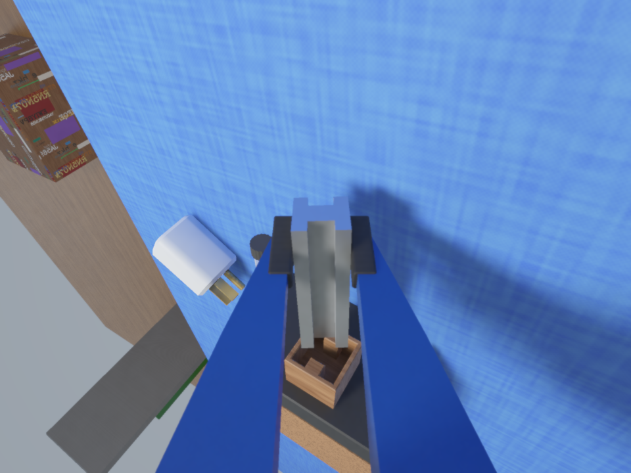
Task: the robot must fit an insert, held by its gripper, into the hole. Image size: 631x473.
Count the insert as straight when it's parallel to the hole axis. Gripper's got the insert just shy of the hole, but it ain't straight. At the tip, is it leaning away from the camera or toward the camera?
Toward

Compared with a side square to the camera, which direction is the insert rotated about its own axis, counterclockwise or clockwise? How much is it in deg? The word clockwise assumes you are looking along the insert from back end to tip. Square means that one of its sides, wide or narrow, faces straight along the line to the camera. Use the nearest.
0°

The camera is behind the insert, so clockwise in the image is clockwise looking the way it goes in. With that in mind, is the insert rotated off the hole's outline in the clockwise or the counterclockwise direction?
It's rotated off in the counterclockwise direction.

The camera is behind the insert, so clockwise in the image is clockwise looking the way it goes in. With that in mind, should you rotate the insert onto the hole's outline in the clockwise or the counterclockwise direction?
Rotate it in the clockwise direction.

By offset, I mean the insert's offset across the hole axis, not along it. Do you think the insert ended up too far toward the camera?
No

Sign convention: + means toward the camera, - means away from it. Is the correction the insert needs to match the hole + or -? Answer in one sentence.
The correction is +.

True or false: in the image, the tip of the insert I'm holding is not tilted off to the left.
True
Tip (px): [324, 328]
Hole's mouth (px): [324, 351]
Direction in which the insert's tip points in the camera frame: [0.03, 0.78, 0.63]
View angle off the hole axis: 26°
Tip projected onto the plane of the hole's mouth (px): [323, 338]
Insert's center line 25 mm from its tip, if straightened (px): [326, 297]
